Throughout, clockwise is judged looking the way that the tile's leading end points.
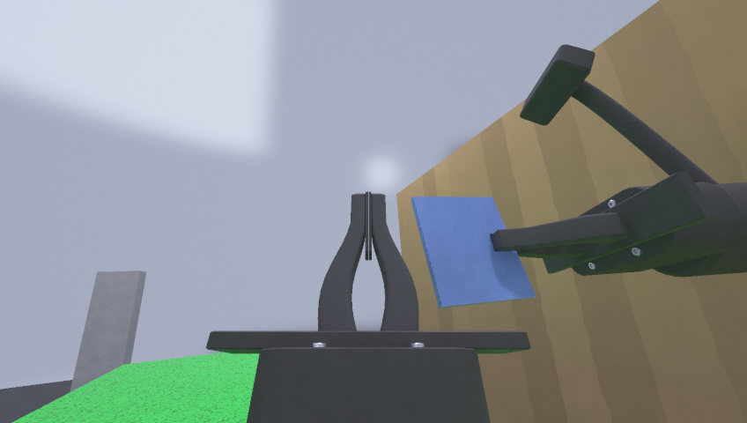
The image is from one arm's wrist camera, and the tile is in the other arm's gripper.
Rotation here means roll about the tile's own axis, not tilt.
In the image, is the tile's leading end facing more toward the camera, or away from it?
Toward

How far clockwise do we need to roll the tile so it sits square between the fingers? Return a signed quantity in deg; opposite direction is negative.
-5
